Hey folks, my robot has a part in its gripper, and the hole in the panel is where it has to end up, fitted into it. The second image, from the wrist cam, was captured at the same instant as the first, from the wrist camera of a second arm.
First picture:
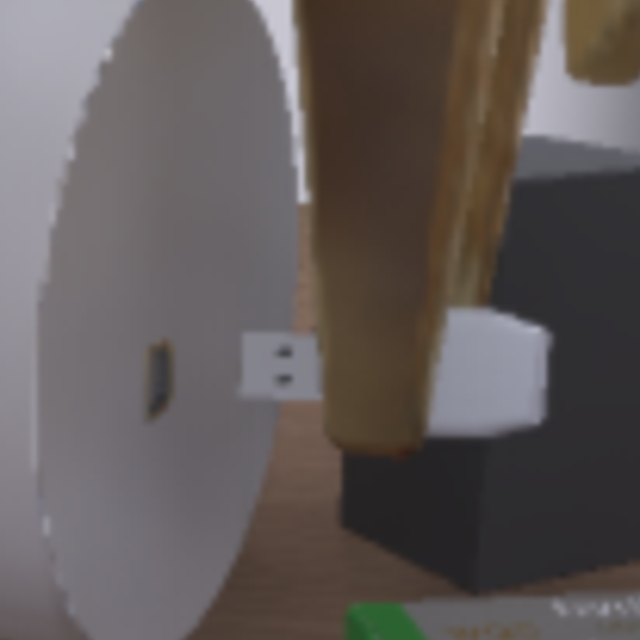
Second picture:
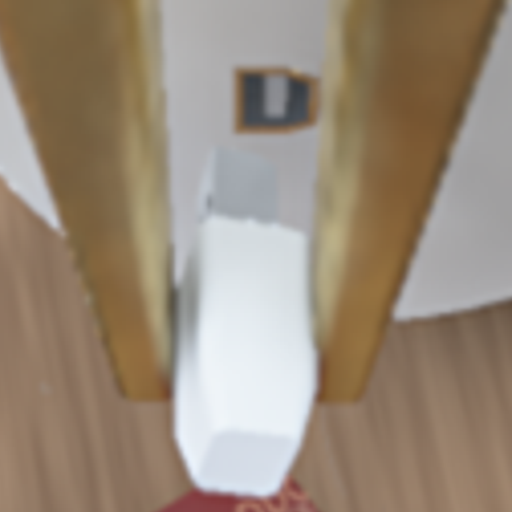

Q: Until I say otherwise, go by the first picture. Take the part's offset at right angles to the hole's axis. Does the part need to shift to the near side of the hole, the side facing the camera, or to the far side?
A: far
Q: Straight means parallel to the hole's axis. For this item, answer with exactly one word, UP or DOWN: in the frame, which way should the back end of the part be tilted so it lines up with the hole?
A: DOWN
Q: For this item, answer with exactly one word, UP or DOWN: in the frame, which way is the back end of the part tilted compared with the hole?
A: UP
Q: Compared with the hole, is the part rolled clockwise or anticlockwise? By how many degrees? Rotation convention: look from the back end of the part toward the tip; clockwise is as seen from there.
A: 14 degrees clockwise
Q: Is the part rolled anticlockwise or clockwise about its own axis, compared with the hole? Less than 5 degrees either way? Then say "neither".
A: Clockwise
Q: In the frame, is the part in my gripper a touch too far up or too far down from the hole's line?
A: up
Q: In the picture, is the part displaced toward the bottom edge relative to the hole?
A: No
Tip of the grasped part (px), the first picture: (248, 364)
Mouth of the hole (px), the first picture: (159, 379)
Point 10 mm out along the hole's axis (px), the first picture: (230, 387)
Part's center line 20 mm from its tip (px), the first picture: (406, 371)
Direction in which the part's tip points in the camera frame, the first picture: [-0.92, -0.10, 0.39]
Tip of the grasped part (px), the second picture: (237, 176)
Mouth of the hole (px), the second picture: (276, 101)
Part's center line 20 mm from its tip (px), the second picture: (242, 331)
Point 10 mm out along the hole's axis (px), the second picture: (276, 176)
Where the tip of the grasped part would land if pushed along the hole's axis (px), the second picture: (238, 71)
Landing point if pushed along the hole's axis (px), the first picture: (147, 353)
